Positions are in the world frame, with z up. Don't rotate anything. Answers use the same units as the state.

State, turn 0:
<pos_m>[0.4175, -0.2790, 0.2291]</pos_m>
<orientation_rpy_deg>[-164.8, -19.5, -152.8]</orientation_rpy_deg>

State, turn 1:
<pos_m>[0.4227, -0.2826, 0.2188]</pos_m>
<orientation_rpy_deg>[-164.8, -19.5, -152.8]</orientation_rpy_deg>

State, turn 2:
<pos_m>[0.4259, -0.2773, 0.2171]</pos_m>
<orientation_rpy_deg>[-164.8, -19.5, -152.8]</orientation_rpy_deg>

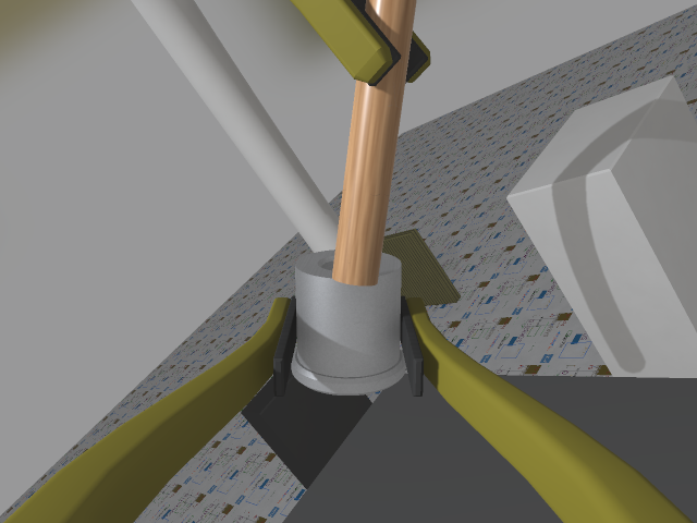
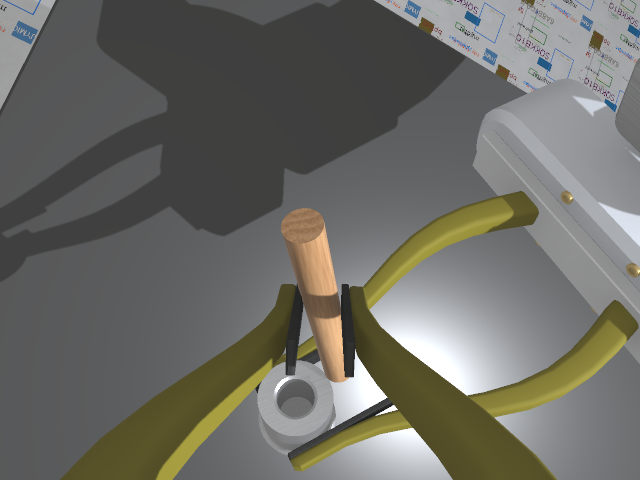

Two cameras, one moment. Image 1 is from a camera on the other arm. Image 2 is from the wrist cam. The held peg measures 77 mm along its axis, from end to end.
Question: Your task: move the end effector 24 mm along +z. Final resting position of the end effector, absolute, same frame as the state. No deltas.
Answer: [0.4259, -0.2773, 0.2411]

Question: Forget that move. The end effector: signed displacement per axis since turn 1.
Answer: [0.0032, 0.0053, -0.0017]
